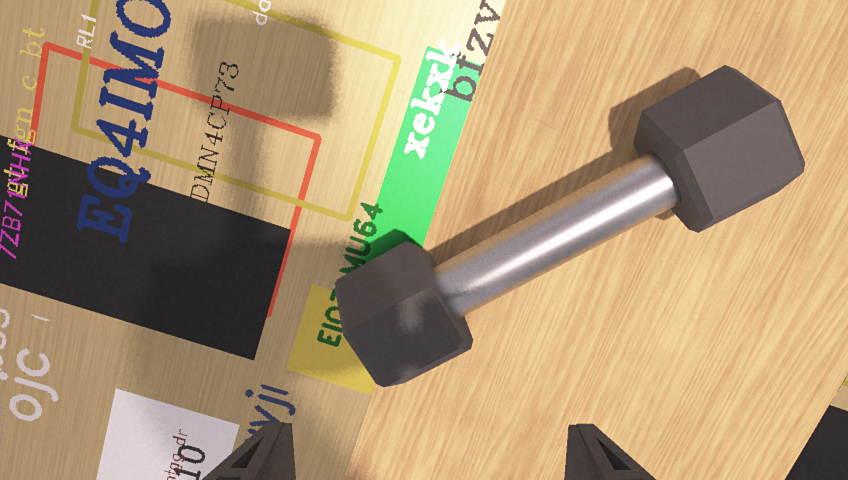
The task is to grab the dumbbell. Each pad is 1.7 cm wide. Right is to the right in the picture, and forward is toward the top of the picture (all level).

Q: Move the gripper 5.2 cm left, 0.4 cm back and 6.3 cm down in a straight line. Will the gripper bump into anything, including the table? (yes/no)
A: no
